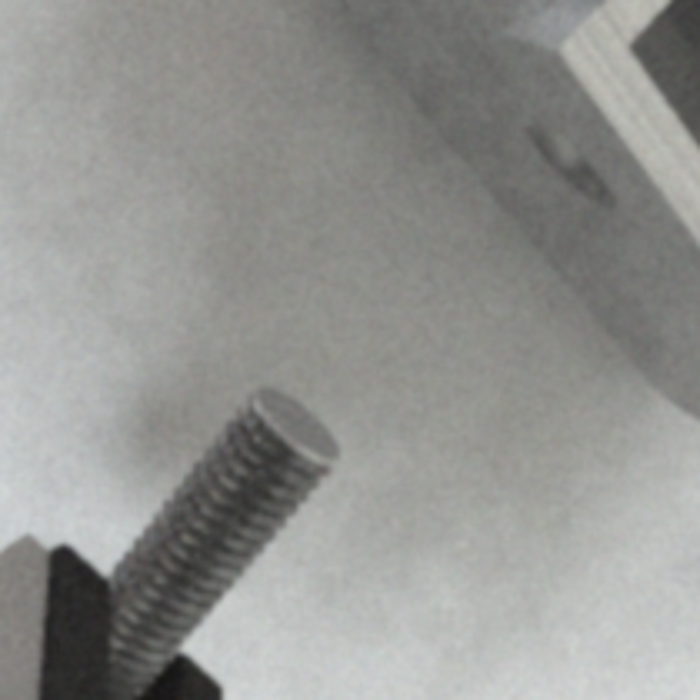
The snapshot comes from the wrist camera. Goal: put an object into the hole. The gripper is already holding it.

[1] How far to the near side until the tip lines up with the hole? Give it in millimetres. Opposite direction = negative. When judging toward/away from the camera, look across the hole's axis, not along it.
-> -4.3
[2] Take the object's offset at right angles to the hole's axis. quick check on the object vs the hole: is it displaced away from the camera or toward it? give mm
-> toward the camera, 4.3 mm
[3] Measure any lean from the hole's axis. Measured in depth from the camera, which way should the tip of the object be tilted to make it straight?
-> Away from the camera
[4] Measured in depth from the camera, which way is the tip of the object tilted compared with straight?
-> Toward the camera
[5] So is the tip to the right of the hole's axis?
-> no
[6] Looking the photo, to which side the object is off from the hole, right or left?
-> Left
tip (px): [299, 422]
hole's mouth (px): [569, 164]
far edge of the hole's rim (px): [560, 174]
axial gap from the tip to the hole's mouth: 24.8 mm
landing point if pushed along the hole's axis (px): [562, 137]
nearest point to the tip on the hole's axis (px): [316, 436]
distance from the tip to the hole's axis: 4.6 mm
